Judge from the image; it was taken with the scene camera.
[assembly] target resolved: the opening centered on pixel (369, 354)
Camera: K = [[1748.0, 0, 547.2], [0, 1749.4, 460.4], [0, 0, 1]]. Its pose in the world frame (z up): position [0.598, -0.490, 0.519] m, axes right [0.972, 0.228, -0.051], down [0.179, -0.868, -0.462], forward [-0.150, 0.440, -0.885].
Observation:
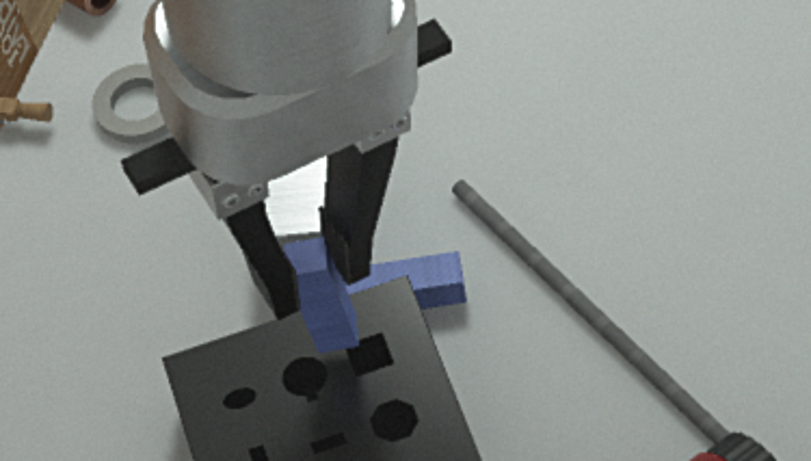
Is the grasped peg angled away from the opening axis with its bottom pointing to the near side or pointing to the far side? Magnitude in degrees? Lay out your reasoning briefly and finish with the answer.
If it were straight, the grasped peg would be seen about 33° from end-on
It's seen about 38° from end-on
Its top leans 38 - 33 = 5° to the far side, so its bottom points to the near side
So: Near side, 5°
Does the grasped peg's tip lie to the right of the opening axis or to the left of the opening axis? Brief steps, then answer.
Bottom at [337, 334], opening at [369, 354]
Gap along the axis ≈ 11.1 mm
Pushed straight in, it lands at [342, 350]
Its miss has a component of 24.3 px left
Scale that way ≈ 2.8 px/mm
Offset = 24.3 / 2.8 = 8.7 mm
So: Left
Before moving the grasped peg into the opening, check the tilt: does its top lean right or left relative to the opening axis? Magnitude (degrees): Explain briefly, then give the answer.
Bottom at [337, 334]
30 mm back along its center line: [316, 283]
If it were straight, that would be at [324, 287]
The difference has a component of 6.0 px left
At about 2.97 px/mm, that's 6.0 / 2.97 = 2.0 mm
Its top leans asin(2.0 / 30) = 4° that way, so its bottom points right
So: Left, 4°
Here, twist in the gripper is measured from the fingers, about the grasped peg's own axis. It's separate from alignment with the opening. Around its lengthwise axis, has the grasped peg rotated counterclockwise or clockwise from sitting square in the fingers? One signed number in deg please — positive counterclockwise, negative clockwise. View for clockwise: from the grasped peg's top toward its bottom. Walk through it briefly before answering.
Across its bottom, its midline runs from [318, 337] to [357, 330]
Square in the fingers, that would run from [320, 344] to [355, 323]
So it's rolled about 26° clockwise
So: -26
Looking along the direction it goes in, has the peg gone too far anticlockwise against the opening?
No
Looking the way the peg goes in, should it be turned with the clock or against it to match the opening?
Against it
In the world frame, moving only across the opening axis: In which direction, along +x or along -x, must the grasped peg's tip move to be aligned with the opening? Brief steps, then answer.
Move right ≈ 8.7 mm, along [0.87, 0.50, 0.00]
Move to the far side ≈ -4.6 mm, along [-0.50, 0.87, 0.00]
x: 8.7 × 0.87 + -4.6 × -0.5 = 9.9 mm
So: +x
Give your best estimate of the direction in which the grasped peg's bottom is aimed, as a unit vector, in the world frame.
[0.10, -0.04, -0.99]
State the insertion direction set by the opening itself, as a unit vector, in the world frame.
[0.00, 0.00, -1.00]
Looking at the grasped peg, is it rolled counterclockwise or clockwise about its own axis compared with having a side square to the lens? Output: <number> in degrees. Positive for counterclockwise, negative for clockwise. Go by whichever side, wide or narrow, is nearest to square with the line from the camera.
-15
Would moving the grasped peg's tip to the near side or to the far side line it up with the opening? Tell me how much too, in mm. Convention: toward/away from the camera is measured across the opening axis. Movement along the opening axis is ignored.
Near side, 4.6 mm
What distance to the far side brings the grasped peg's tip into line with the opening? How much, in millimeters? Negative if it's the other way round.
-4.6
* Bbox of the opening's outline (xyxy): [343, 331, 394, 377]
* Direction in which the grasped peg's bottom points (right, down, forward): [0.14, 0.52, 0.85]
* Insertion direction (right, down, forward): [0.05, 0.46, 0.89]
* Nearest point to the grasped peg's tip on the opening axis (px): [364, 338]
